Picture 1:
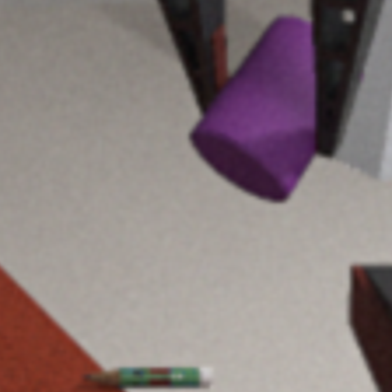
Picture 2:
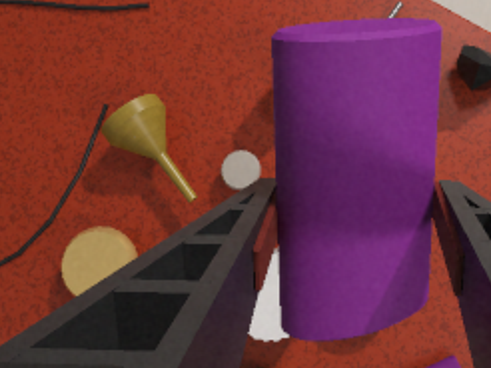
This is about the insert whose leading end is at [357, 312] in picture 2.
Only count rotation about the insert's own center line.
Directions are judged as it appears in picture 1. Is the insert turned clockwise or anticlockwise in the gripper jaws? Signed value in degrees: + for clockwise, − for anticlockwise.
30

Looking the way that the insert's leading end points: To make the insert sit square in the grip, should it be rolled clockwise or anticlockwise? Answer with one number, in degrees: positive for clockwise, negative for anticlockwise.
30

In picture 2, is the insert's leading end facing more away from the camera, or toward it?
away
